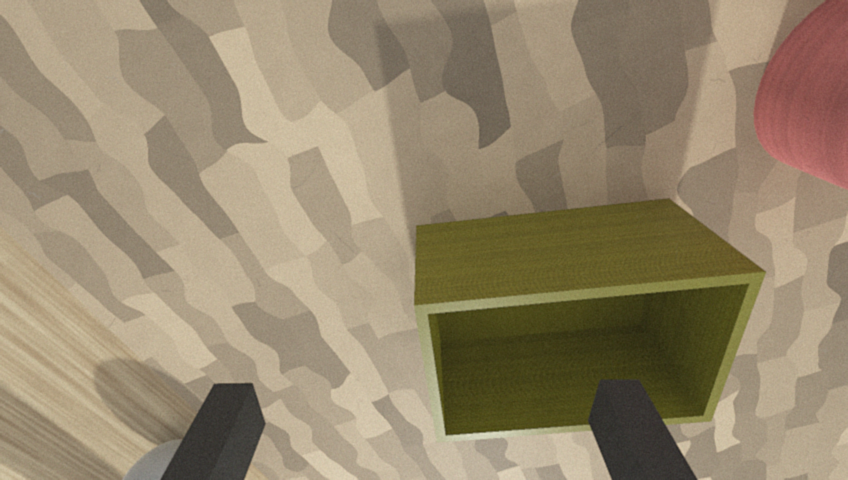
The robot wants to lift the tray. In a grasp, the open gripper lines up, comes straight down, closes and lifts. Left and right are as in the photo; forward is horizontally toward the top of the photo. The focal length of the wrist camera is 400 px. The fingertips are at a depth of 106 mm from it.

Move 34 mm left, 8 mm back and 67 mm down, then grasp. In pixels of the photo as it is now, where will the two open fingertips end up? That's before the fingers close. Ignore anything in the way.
(239, 279) and (448, 277)

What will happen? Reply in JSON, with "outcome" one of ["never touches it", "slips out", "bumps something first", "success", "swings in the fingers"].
{"outcome": "success"}

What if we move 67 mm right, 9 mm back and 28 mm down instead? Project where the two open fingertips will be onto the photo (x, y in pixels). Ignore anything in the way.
(494, 348) and (754, 345)

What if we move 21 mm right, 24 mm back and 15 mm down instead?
(354, 410) and (622, 408)

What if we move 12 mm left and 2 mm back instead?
(216, 404) and (544, 402)
